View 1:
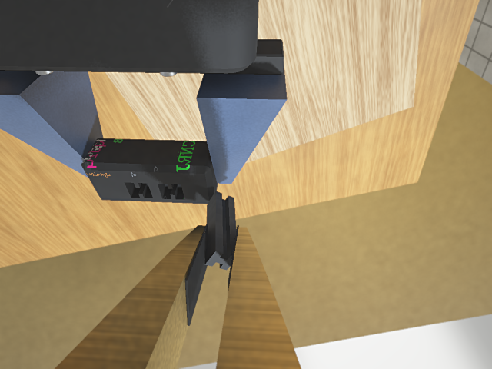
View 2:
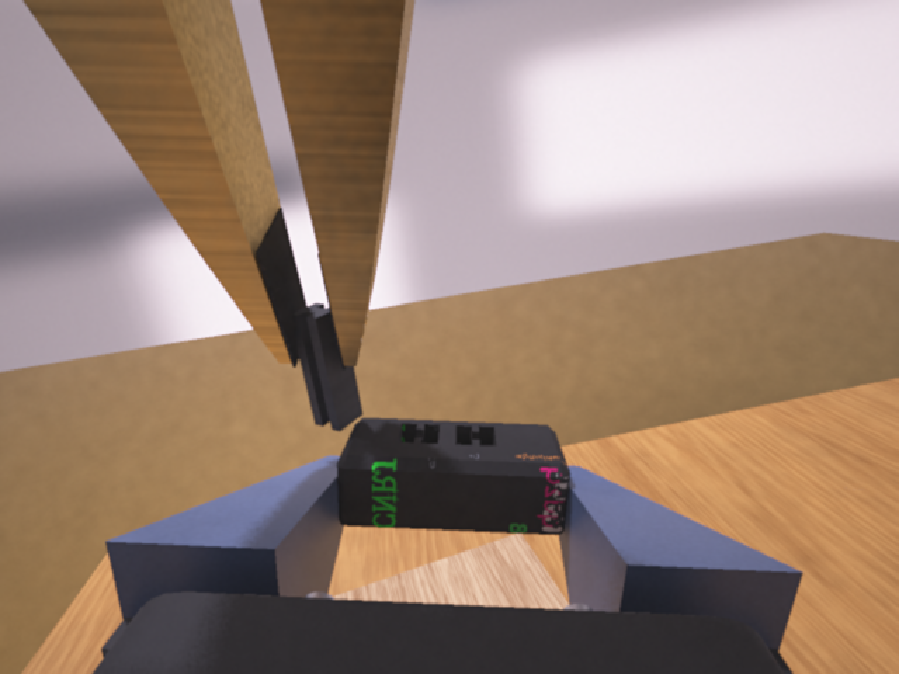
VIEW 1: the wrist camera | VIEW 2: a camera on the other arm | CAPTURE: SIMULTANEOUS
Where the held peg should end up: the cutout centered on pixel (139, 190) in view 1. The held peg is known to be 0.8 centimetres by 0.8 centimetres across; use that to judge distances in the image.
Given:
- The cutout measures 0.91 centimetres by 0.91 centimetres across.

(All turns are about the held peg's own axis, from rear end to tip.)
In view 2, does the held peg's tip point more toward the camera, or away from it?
away

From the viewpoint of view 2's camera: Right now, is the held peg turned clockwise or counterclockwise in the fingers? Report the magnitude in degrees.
30 deg clockwise

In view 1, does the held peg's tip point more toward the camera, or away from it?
away
